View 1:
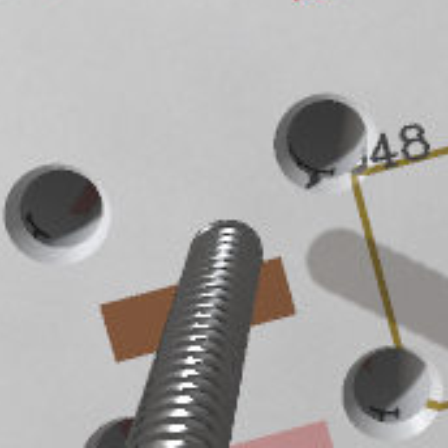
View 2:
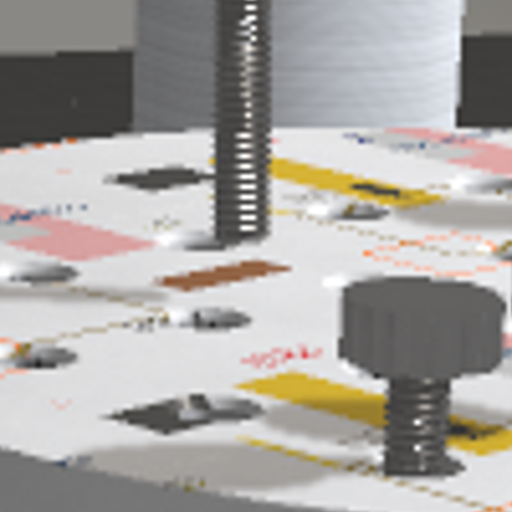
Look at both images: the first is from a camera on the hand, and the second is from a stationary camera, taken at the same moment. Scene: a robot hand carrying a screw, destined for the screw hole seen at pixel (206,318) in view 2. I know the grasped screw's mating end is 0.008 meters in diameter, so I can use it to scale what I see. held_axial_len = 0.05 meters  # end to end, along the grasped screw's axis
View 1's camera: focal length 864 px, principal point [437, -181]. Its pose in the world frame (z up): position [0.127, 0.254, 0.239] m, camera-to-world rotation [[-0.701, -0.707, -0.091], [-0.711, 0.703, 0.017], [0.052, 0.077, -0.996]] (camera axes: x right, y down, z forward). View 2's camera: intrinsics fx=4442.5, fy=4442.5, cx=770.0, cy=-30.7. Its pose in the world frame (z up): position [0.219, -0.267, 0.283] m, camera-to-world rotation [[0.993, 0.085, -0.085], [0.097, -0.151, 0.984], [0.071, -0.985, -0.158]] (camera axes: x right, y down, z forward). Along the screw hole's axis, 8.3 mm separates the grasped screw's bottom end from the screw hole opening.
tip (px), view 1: [226, 252]
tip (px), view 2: [241, 237]
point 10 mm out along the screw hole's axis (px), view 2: [210, 244]
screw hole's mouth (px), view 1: [326, 144]
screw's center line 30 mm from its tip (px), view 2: [242, 16]

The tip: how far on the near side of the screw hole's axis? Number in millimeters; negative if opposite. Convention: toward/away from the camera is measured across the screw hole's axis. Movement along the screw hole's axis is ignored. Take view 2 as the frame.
-12

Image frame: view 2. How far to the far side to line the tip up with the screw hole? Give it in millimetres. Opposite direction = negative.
-12
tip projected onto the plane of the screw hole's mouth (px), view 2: [237, 297]
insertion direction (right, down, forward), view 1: [-0.05, -0.08, 1.00]
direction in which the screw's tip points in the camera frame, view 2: [-0.03, 0.98, 0.17]
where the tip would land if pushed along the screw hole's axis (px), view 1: [240, 211]
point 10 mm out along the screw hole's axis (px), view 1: [318, 187]

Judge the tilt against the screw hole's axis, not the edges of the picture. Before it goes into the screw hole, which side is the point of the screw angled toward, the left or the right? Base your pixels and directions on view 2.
It's angled toward the right.
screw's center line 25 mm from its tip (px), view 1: [179, 441]

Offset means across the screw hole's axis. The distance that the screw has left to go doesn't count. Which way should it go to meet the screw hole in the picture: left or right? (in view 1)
Right

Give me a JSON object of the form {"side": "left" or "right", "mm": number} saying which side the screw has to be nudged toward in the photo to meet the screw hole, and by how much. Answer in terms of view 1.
{"side": "right", "mm": 8}
